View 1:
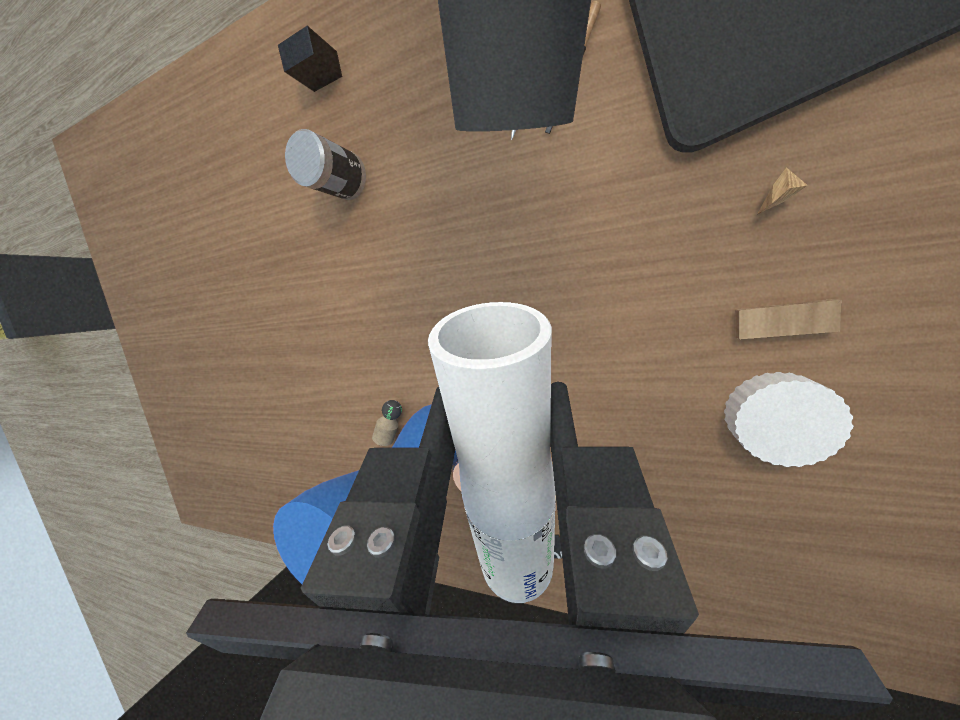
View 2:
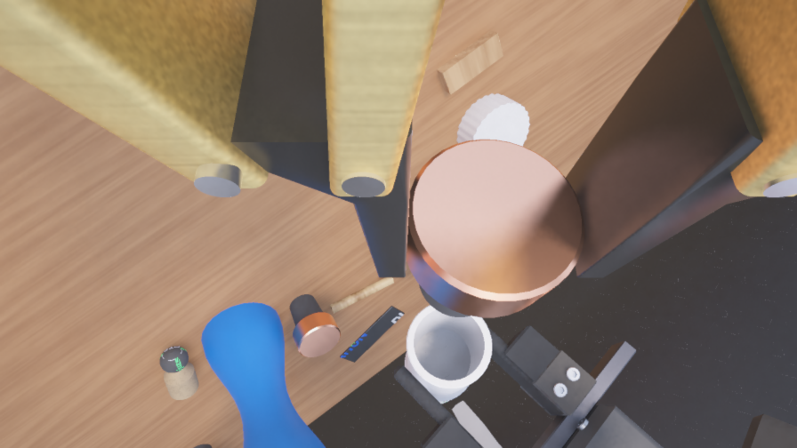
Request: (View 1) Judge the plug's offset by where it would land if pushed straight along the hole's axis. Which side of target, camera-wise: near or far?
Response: Far.
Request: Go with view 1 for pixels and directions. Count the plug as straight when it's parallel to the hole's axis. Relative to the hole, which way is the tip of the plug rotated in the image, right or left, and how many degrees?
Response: Left, 4 degrees
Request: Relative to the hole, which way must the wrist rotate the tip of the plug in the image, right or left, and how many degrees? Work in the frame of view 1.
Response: Right, 4 degrees
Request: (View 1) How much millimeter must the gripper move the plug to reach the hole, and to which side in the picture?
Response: 8.8 mm to the left
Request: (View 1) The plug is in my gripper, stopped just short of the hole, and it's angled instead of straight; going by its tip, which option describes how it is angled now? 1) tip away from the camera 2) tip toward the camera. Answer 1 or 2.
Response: 1
